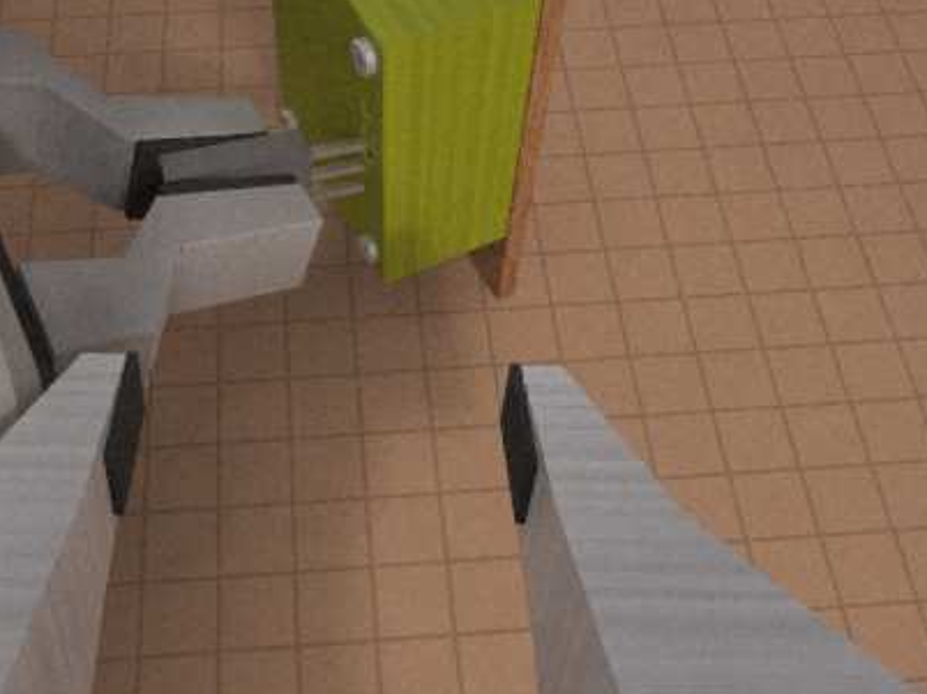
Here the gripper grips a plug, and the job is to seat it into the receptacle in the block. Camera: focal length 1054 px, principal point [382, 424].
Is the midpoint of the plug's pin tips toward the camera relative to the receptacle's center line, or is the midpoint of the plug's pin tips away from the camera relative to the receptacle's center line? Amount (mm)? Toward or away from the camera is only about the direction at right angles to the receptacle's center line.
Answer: away, 5 mm
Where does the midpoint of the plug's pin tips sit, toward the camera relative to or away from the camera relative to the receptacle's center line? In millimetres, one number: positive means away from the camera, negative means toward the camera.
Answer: 5
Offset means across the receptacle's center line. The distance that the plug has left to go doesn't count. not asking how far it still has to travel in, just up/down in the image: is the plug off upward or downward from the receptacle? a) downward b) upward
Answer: a
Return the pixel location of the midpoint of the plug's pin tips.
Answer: [364, 164]
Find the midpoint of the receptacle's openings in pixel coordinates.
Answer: [366, 132]
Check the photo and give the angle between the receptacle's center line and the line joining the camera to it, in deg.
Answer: 73 degrees
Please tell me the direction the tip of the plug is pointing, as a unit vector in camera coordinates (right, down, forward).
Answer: [0.95, -0.24, 0.22]
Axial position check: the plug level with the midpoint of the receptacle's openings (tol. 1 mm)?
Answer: yes
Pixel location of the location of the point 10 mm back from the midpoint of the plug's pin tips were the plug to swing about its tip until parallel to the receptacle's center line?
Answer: [312, 183]
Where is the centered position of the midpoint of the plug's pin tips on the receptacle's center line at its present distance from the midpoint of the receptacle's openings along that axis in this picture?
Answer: [363, 133]
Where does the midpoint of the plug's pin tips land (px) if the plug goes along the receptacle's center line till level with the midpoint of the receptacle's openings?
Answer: [367, 163]
